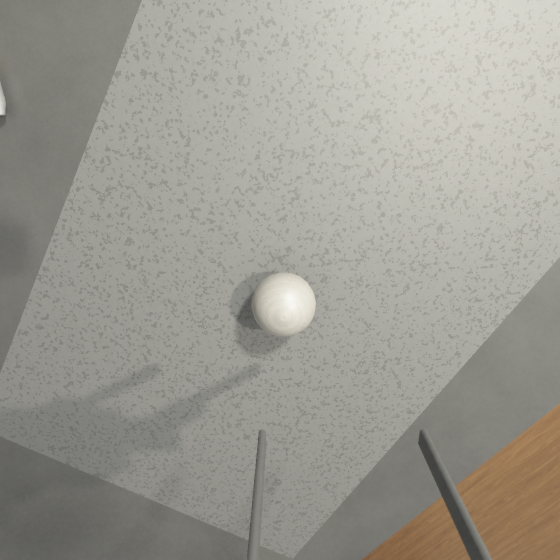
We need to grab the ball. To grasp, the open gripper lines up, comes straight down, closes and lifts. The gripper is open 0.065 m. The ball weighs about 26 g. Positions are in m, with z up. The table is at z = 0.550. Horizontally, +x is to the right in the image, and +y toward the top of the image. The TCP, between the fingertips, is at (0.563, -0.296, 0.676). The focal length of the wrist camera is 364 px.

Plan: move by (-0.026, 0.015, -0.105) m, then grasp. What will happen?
It's held firmly, and lifts cleanly.

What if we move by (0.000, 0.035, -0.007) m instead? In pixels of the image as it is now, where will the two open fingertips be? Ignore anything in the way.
(265, 357) and (423, 355)

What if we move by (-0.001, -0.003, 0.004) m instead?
(264, 449) and (418, 449)

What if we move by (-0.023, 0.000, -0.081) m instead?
(235, 342) and (337, 341)

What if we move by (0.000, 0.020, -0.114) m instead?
(273, 295) and (366, 294)
